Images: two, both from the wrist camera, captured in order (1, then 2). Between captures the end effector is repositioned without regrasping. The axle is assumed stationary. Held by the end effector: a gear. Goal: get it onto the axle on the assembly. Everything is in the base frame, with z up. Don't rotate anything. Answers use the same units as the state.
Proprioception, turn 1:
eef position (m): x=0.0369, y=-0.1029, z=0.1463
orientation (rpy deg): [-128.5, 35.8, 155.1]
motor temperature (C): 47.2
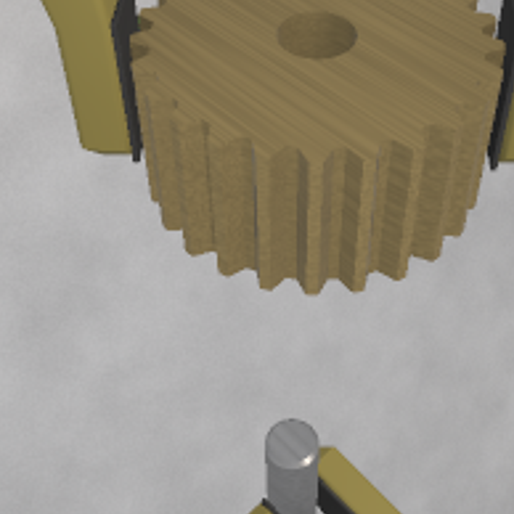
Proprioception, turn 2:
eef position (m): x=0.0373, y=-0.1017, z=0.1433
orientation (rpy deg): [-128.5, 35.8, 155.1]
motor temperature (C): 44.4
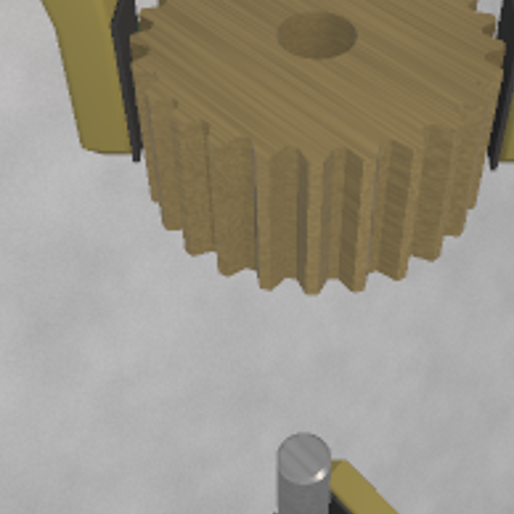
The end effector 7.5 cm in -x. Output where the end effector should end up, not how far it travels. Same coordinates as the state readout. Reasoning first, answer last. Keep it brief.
Now at x=0.0373, y=-0.1017, z=0.1433
Move by x=-0.0750, y=0.0000, z=0.0000
x: 0.0373 - 0.0750 = -0.0377
y: -0.1017 + 0.0000 = -0.1017
z: 0.1433 + 0.0000 = 0.1433
Answer: x=-0.0377, y=-0.1017, z=0.1433
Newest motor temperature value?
44.4 C
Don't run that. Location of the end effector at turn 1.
x=0.0369, y=-0.1029, z=0.1463
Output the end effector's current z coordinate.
0.1433
